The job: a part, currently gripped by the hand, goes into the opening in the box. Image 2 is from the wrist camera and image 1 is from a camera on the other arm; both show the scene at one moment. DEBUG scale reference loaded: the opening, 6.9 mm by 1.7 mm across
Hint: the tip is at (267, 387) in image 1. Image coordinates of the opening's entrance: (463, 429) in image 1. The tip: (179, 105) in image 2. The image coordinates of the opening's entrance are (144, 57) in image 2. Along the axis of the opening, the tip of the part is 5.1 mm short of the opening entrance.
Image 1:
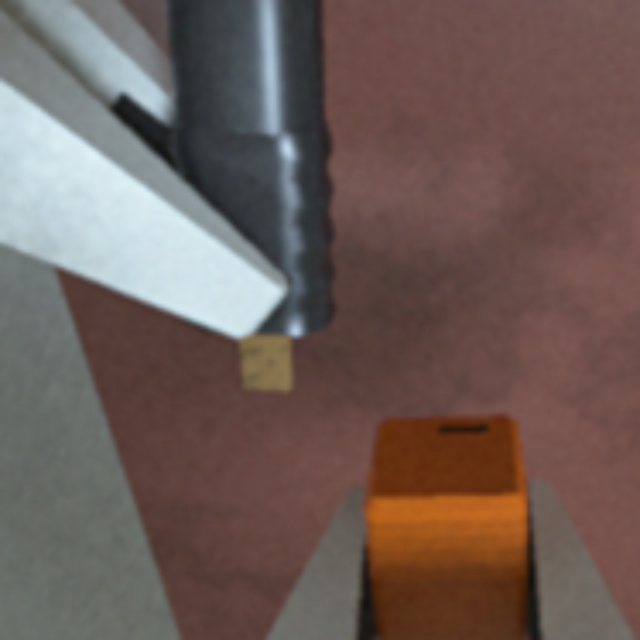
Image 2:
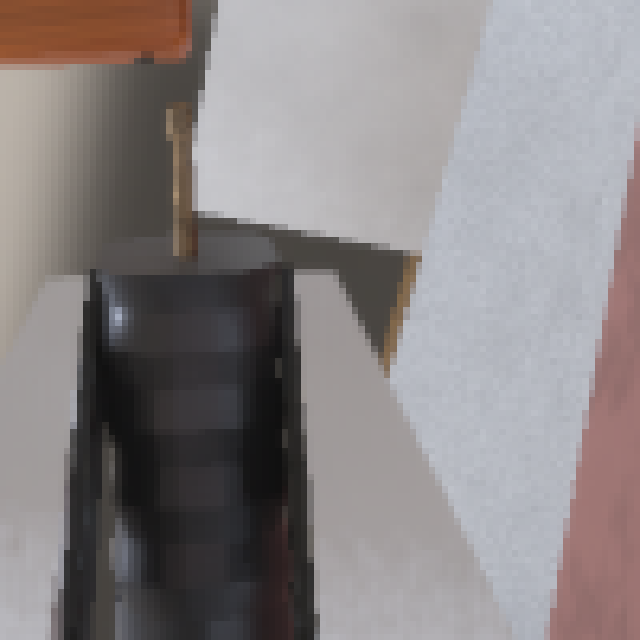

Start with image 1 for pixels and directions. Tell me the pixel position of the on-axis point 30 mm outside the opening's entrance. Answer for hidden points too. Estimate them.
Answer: (455, 205)

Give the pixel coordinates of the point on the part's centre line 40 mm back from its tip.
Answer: (249, 71)

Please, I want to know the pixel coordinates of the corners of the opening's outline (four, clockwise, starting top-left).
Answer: (437, 426), (489, 424), (489, 431), (437, 433)

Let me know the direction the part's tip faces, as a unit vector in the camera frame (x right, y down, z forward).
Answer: [-0.05, 0.89, 0.44]

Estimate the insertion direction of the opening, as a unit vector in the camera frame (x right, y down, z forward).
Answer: [0.04, 0.90, 0.44]

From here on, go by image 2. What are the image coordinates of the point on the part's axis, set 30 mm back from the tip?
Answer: (200, 511)

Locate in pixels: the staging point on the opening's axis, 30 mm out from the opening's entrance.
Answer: (159, 392)

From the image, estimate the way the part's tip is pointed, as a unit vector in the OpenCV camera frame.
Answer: [-0.05, -1.00, 0.00]

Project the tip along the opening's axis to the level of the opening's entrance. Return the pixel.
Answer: (176, 36)

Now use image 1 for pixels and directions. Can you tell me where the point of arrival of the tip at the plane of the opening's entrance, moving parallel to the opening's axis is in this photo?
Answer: (272, 419)

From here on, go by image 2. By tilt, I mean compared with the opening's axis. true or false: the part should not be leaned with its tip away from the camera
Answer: false

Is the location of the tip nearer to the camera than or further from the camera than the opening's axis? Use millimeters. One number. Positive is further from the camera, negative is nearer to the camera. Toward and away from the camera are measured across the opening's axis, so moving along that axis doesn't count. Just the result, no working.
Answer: -26.0

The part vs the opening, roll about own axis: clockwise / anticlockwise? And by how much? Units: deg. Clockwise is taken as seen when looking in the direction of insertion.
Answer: clockwise, 2.5 degrees

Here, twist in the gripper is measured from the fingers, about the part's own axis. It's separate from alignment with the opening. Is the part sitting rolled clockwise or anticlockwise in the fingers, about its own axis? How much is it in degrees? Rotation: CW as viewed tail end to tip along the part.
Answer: clockwise, 3.4 degrees

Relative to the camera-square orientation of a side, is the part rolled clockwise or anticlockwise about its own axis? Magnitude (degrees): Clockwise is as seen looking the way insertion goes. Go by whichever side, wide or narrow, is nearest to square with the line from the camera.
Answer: Hard to tell from this view: somewhere between 21.0 degrees clockwise and 13.0 degrees anticlockwise. A closer look or another angle would help.

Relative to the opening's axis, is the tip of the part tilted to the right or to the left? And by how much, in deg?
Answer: left, 0.1 degrees
